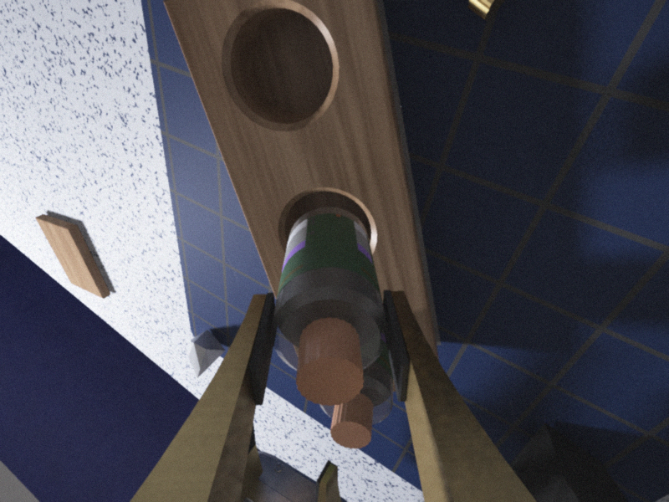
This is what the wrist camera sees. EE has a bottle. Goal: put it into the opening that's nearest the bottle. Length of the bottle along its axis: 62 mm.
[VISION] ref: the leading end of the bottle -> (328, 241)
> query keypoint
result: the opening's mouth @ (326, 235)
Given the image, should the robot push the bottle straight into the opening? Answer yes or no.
No. Swing the bottle's back end 9 deg to the left and 3 deg away from the viewer, pivoting on its leading end. Then slide it straight in.
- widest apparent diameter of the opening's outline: 89 px
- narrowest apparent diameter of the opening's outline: 78 px
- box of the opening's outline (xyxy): [283, 193, 371, 273]
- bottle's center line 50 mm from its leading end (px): (329, 340)
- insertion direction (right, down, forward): [0.14, -0.46, 0.88]
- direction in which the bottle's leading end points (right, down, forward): [-0.01, -0.46, 0.89]
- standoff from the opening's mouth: 5.0 mm
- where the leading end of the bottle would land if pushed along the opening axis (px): (330, 235)
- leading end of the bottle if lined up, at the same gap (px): (324, 241)
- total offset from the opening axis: 1.5 mm
